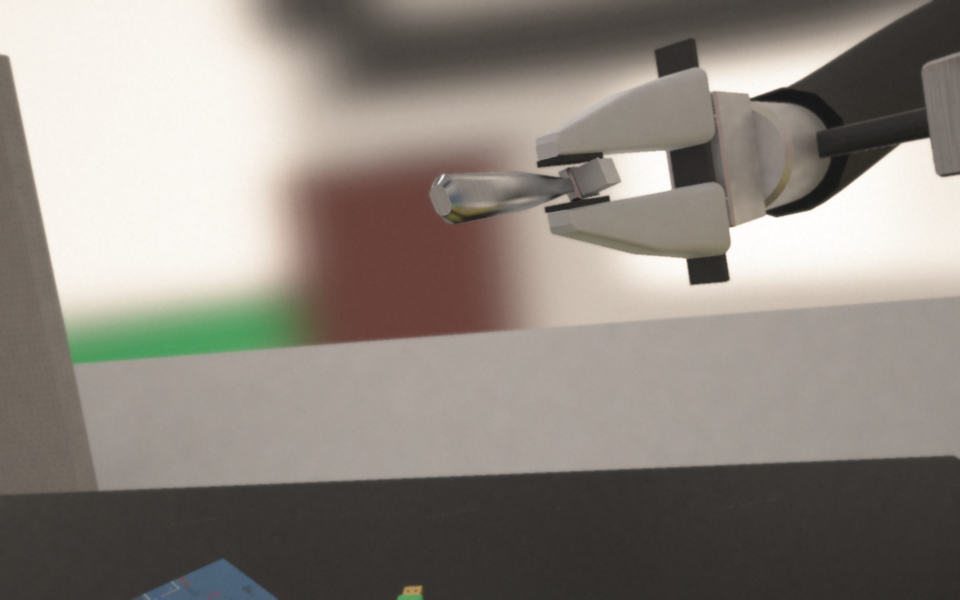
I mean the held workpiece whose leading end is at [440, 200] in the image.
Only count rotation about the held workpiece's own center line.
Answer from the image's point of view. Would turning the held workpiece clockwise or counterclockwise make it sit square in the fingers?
Clockwise
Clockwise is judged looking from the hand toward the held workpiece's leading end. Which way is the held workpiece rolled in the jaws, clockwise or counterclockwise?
Clockwise
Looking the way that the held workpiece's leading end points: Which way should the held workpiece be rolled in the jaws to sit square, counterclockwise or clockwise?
Counterclockwise
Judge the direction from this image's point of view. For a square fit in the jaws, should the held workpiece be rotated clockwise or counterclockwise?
Clockwise
